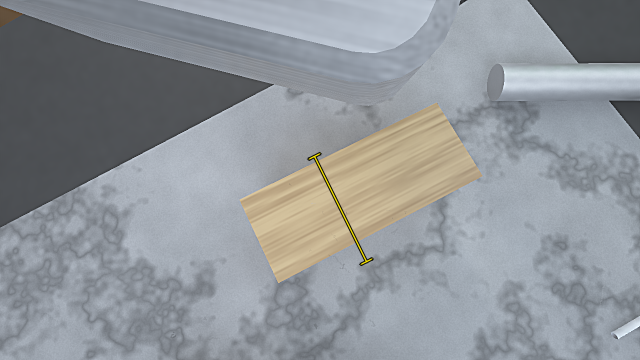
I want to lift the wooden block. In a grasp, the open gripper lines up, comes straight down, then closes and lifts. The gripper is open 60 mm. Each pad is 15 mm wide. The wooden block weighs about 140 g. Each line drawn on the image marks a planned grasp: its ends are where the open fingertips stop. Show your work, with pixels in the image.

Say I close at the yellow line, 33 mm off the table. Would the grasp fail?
Open fingertips: [314, 156] and [366, 261]
Way in: clear.
The fingers overlap it by 28 mm from their tips.
Width at the pads: 39 mm
Once gripped, the pads press on it head-on.
Weight: about 140 g
Center of mass: [355, 199], 10 mm horizontally from the middle of where it's gripped
The pads can hold that.
Answer: No.
